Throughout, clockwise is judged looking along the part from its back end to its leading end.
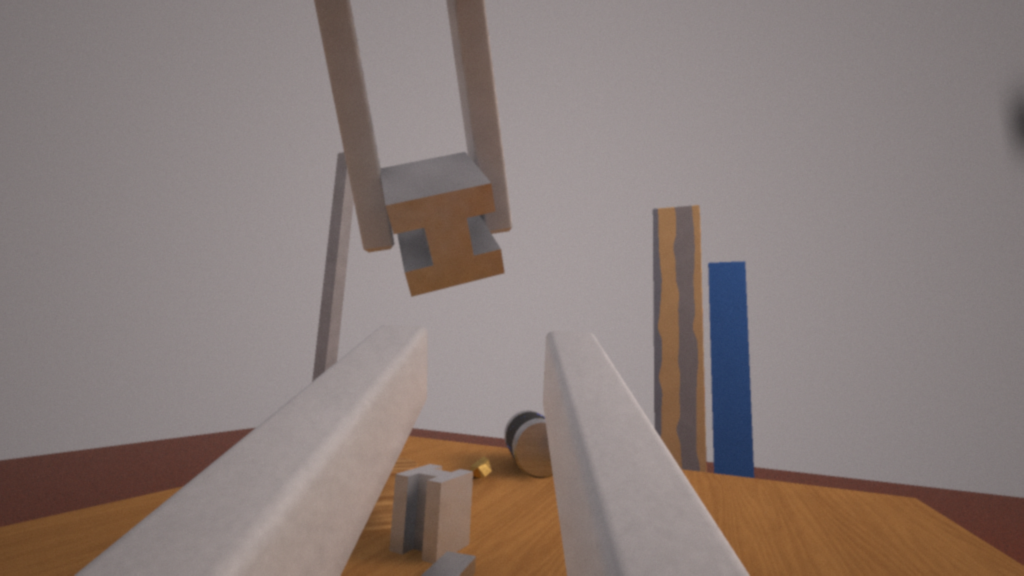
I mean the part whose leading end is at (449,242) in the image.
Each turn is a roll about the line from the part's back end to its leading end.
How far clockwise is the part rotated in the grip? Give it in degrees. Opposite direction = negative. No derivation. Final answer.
4.8
